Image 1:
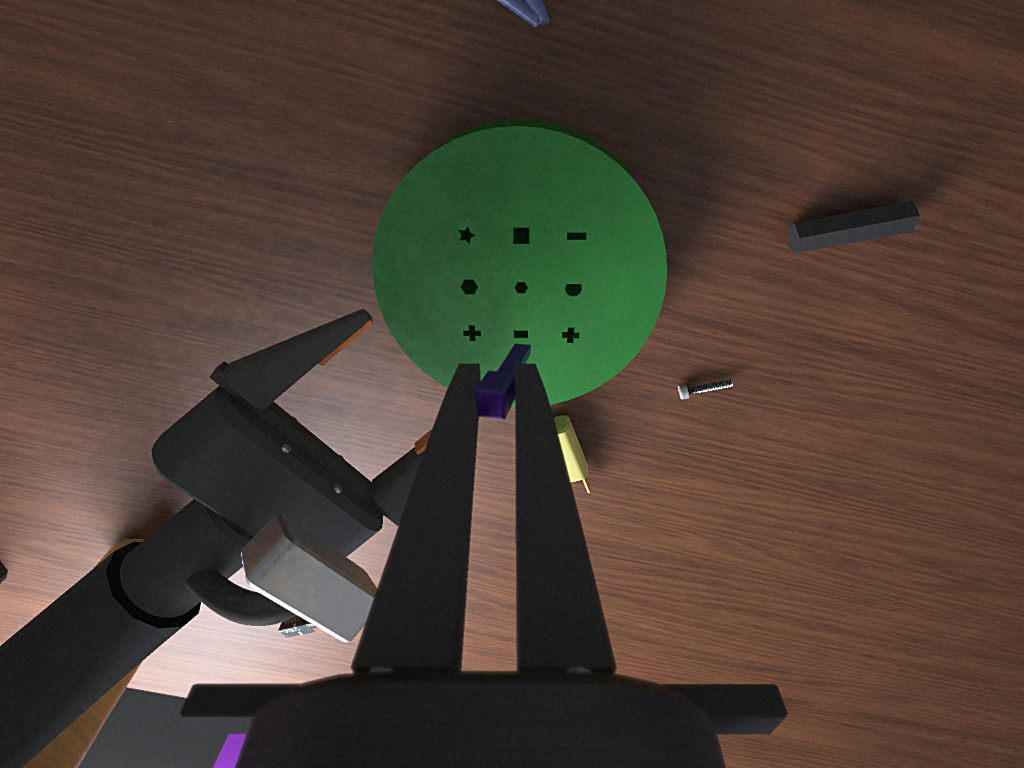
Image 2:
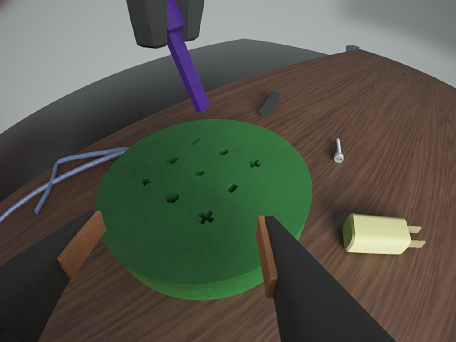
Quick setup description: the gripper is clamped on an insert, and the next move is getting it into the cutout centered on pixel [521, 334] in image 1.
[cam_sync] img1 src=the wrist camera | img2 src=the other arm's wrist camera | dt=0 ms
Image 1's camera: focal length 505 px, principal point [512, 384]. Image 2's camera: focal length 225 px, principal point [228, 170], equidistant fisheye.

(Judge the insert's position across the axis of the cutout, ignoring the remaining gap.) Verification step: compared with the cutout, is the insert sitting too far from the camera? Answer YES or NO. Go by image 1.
NO
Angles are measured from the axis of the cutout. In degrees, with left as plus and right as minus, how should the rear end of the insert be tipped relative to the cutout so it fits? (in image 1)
-8°
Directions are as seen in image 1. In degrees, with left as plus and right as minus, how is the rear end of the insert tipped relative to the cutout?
+8°
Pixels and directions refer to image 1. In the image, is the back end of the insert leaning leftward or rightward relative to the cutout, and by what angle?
Leftward, 8°
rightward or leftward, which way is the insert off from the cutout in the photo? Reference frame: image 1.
rightward
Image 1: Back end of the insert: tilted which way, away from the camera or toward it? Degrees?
Toward the camera, 11°
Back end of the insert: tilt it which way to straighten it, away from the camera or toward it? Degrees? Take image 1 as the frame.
Away from the camera, 11°
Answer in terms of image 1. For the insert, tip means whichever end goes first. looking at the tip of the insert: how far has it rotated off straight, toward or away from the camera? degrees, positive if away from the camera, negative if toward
+11°
